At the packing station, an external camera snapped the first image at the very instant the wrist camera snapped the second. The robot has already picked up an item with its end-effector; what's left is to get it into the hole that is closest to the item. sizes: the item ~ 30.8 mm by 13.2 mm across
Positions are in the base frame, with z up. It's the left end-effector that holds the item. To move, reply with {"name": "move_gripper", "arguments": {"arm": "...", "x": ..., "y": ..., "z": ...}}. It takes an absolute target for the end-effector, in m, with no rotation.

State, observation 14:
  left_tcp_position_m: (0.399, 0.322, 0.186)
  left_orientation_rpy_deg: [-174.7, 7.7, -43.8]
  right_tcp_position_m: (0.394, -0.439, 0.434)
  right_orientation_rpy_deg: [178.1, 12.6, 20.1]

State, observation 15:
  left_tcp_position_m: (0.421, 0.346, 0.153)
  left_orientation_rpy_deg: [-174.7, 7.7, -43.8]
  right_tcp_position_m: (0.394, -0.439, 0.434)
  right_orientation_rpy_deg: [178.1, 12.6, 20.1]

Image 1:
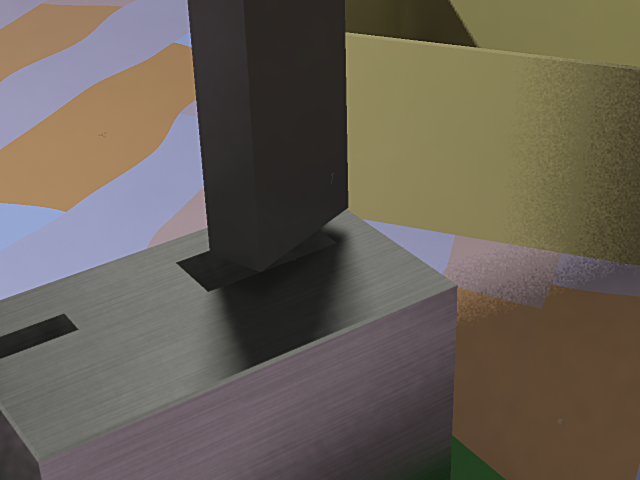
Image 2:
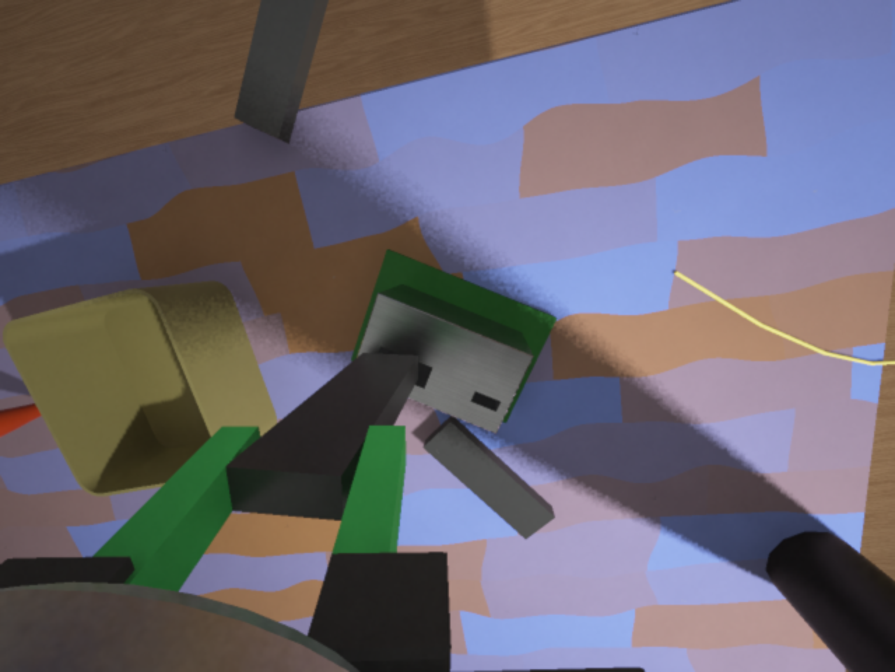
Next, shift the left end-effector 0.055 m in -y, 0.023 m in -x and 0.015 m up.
{"name": "move_gripper", "arguments": {"arm": "left", "x": 0.398, "y": 0.291, "z": 0.168}}
